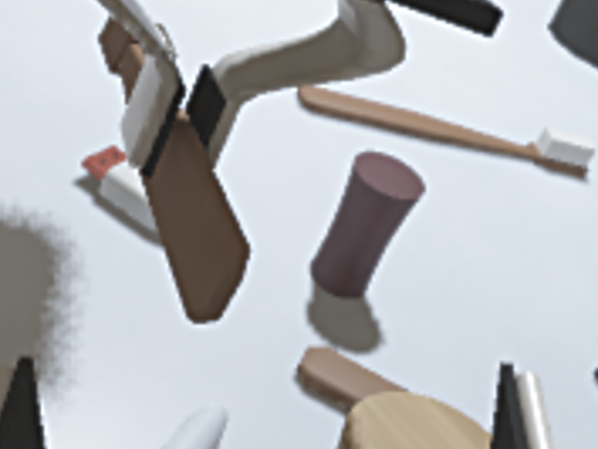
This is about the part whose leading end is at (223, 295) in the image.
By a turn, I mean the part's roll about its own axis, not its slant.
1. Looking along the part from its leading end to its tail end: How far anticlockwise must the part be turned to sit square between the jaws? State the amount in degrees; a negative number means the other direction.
7
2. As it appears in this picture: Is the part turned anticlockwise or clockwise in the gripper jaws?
Clockwise
